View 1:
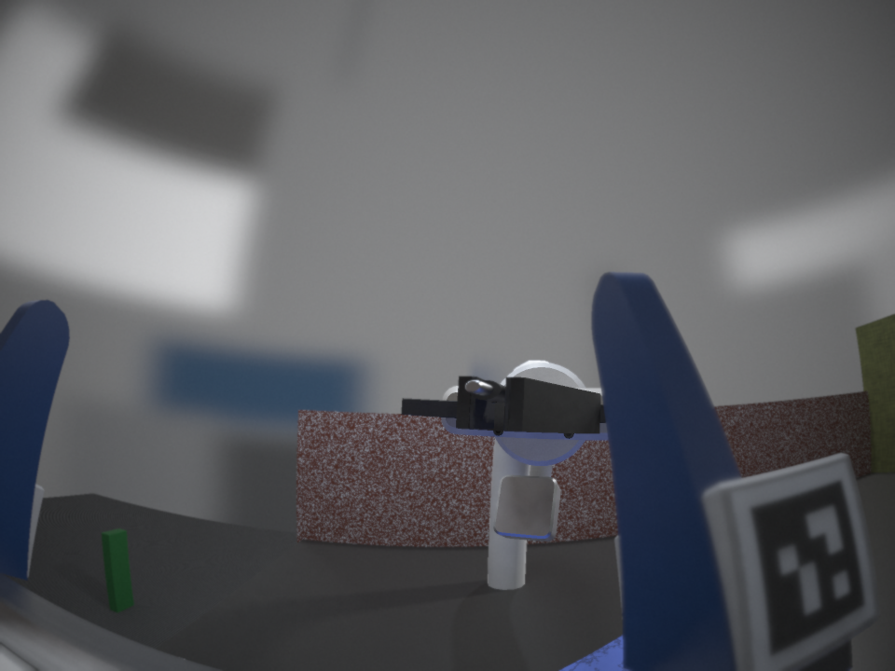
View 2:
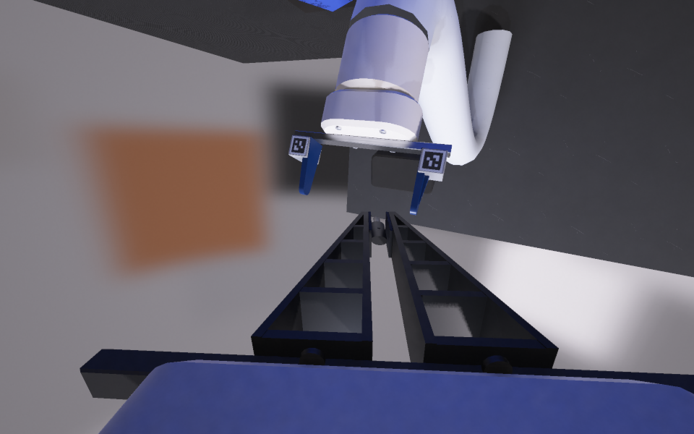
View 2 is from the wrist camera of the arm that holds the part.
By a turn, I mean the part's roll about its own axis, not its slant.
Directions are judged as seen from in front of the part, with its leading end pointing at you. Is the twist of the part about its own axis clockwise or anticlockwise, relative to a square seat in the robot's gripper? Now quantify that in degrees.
6° anticlockwise
